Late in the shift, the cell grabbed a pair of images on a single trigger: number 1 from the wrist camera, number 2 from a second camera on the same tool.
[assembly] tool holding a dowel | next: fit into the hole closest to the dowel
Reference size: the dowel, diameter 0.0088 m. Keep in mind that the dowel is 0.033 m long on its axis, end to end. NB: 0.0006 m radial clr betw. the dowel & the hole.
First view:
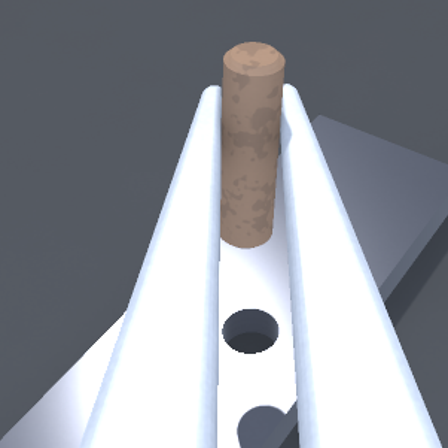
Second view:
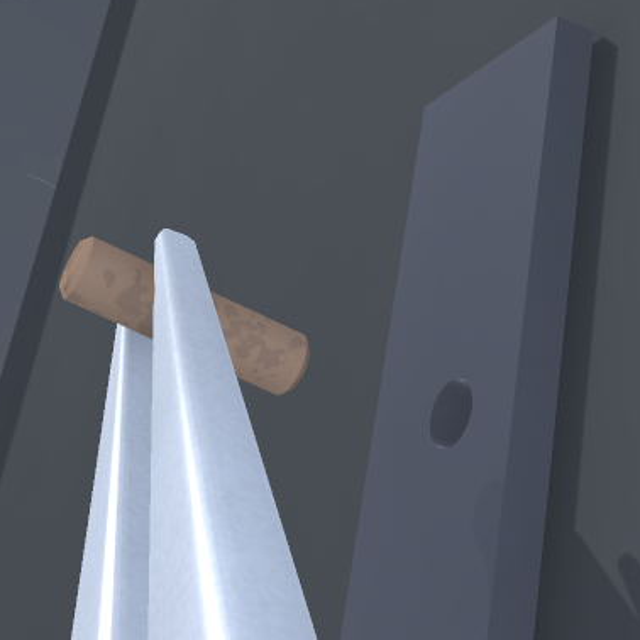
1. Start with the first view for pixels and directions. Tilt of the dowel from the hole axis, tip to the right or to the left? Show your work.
Tip at (244, 234)
30 mm back along its center line: (253, 74)
If it were straight, that would be at (239, 83)
The difference has a component of 14.0 px to the right
At about 6.96 px/mm, that's 14.0 / 6.96 = 2.0 mm
Its tail end leans asin(2.0 / 30) = 4° that way, so its tip points to the left
Answer: Left
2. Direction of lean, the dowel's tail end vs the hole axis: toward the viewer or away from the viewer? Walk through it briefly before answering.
Tip at (244, 234)
30 mm back along its center line: (253, 74)
If it were straight, that would be at (239, 83)
The difference has a component of 9.1 px away from the viewer
At about 4.13 px/mm, that's 9.1 / 4.13 = 2.2 mm
Its tail end leans asin(2.2 / 30) = 4° that way, so its tip points toward the viewer
Answer: Away
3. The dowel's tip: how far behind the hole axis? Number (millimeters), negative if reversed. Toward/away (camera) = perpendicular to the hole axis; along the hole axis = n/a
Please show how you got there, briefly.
The first view: tip at (244, 234), hole at (250, 330)
The second view: tip at (295, 367), hole at (450, 413)
Let g be the gap along the axis, d the offset away from the first view's camera, and s the offset to the right in the first view
s ≈ -0.5 mm
In the first view it looks 14.9 mm out along the axis: 0.64 g + 0.77 d = 14.9
In the second view it looks 20.6 mm out along the axis: 0.86 g + 0.41 d - 0.3 s = 20.6
Solving: g = 24.1 mm, d = -0.7 mm
Answer: -0.7
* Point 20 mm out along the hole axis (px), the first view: (248, 249)
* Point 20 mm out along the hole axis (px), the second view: (323, 370)
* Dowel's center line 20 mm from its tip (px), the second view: (163, 307)
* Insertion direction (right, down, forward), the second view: [0.92, 0.33, 0.23]
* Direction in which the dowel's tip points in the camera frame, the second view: [0.89, 0.42, 0.21]
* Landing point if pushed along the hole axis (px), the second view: (449, 419)
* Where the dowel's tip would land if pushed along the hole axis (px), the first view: (247, 333)
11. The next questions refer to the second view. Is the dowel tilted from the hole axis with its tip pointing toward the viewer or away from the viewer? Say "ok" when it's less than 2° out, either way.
ok
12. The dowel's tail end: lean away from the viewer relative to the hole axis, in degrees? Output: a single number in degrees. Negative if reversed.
+1
